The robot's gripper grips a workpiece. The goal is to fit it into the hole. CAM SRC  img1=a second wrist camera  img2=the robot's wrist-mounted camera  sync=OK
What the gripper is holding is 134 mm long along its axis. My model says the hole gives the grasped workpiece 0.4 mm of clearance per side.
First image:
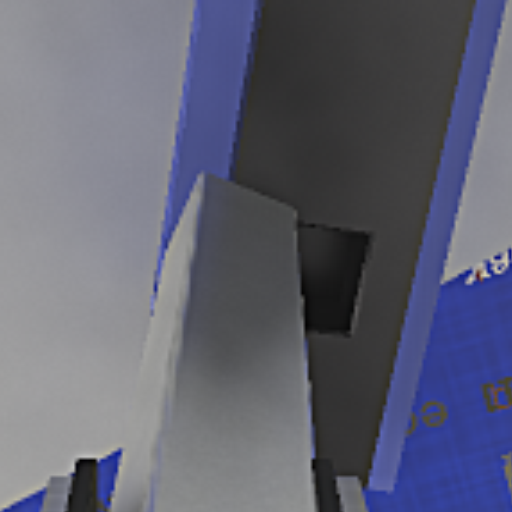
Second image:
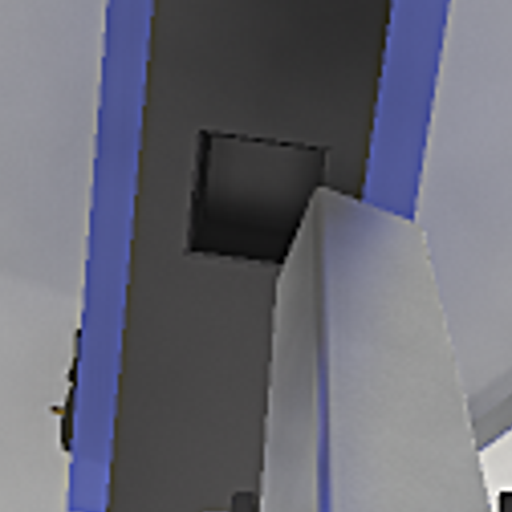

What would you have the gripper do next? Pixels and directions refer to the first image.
Tilt the workpiece's rear end 2° to the right, pivoting on its tip. Roll it 14° anticlockwise, as seen from its rear end. Shift the workpiece 14.0 mm to the right and 11.8 mm away from the viewer. Then push it straight in.
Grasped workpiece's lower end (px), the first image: [229, 234]
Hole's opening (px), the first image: [308, 278]
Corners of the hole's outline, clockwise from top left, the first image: [264, 221], [370, 236], [350, 334], [247, 319]
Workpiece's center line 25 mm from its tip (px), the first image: [225, 277]
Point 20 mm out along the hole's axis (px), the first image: [316, 314]
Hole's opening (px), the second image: [257, 203]
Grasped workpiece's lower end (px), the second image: [349, 257]
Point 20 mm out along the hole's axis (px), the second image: [247, 238]
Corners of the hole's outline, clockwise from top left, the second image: [202, 134], [325, 153], [309, 269], [189, 252]
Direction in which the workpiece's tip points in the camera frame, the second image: [-0.04, -0.36, 0.93]
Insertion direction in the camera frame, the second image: [0.00, -0.37, 0.93]
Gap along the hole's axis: 1.0 mm
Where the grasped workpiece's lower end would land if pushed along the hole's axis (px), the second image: [349, 256]
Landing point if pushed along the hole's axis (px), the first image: [228, 233]
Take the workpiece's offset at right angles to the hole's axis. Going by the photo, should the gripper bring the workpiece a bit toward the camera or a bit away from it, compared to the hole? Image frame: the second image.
A bit toward the camera, 6.6 mm.
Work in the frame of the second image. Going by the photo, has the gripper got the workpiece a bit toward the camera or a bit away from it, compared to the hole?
A bit away from the camera, 6.6 mm.
